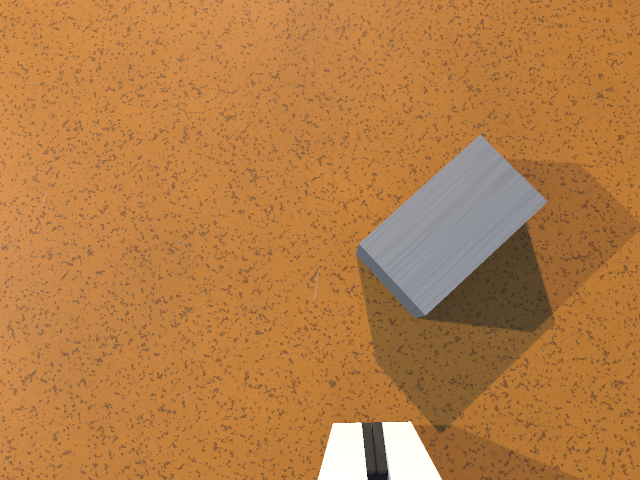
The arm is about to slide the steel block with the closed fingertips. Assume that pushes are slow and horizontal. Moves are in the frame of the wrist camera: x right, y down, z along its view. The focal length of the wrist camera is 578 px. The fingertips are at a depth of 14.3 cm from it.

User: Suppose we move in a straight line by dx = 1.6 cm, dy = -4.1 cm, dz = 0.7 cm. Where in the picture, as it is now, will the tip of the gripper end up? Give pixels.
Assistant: [431, 261]

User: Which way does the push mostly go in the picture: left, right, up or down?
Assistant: up

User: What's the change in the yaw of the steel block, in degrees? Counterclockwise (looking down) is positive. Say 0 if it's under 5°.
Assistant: 0
